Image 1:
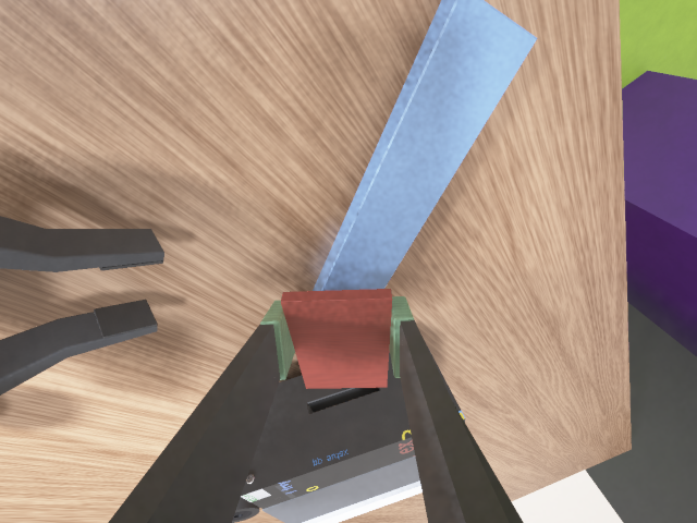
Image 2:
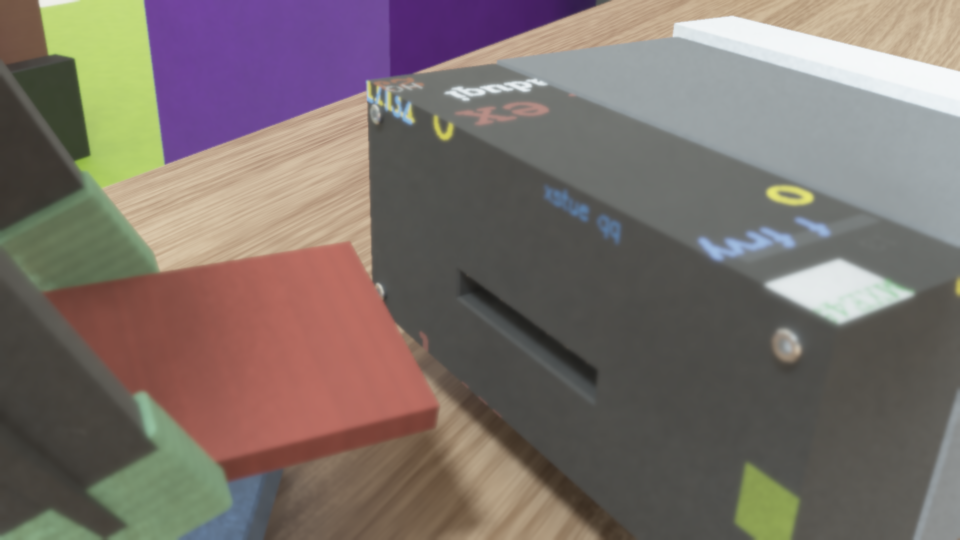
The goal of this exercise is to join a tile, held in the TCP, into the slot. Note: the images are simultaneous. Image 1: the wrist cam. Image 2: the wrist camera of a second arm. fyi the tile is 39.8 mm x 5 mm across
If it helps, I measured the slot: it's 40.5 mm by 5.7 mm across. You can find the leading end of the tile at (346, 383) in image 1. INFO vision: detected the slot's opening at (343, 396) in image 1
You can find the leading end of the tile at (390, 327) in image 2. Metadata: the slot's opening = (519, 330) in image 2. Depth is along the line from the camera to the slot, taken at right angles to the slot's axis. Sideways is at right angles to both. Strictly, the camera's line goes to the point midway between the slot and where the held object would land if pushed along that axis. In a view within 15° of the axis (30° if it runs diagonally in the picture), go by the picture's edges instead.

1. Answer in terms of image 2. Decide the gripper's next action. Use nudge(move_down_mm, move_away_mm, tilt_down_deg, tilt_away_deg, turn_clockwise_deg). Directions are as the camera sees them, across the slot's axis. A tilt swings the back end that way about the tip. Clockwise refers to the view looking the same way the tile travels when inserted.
nudge(6.6, -0.9, 4, -5, -15)

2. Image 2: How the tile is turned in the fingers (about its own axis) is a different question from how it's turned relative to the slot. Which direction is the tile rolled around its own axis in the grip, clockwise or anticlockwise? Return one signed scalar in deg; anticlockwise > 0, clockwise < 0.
0
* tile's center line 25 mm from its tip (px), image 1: (343, 355)
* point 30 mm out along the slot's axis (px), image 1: (332, 370)
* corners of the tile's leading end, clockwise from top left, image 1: (307, 379), (386, 378), (386, 387), (306, 388)
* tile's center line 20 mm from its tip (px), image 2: (267, 352)
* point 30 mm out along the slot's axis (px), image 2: (362, 378)
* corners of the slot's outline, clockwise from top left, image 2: (457, 270), (595, 371), (592, 401), (457, 297)
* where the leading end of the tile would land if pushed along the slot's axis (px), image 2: (506, 294)
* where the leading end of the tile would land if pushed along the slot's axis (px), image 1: (353, 402)
